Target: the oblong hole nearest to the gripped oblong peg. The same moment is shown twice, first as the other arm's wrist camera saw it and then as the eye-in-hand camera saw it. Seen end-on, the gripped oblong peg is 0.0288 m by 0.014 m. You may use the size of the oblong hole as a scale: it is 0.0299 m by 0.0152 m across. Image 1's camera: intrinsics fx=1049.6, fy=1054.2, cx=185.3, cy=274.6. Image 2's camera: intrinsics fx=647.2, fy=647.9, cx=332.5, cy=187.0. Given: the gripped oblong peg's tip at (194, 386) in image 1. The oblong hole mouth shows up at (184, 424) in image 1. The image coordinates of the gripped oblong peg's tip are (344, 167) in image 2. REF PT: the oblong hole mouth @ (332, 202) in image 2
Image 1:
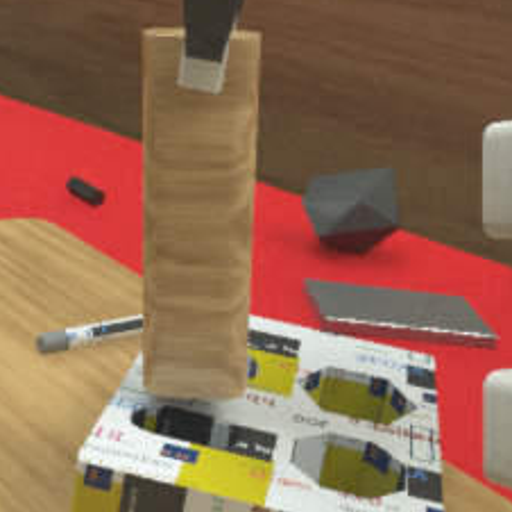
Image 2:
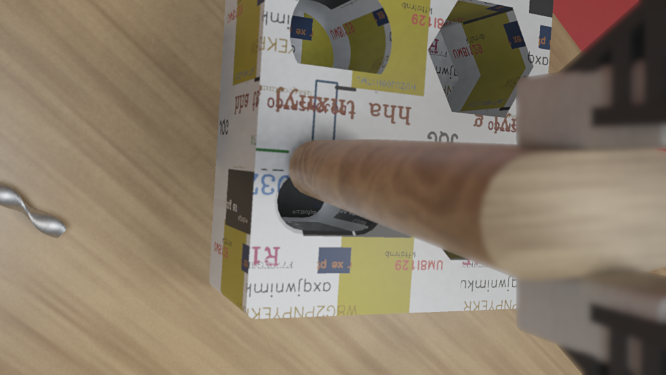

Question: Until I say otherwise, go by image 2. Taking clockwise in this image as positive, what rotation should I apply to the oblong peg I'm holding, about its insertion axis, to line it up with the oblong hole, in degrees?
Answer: +5.3°
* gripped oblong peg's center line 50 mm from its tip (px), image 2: (426, 182)
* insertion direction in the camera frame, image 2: [-0.41, -0.06, 0.91]
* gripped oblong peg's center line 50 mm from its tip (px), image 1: (197, 212)

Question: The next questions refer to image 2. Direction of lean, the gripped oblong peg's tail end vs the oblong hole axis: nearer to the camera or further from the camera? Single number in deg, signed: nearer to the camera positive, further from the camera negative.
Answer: +7.6
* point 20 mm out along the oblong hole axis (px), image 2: (366, 209)

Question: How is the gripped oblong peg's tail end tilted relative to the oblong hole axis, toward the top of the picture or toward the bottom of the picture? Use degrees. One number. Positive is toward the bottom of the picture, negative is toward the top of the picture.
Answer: +2.5

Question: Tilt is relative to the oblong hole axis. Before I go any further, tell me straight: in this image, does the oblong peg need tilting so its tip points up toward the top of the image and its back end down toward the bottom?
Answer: No
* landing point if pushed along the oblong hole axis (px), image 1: (189, 409)
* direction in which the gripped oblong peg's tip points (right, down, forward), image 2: [-0.28, -0.08, 0.96]
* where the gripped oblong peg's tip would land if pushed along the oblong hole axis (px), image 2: (333, 166)
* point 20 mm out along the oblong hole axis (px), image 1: (196, 357)
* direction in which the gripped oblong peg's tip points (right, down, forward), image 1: [-0.02, 0.93, 0.36]
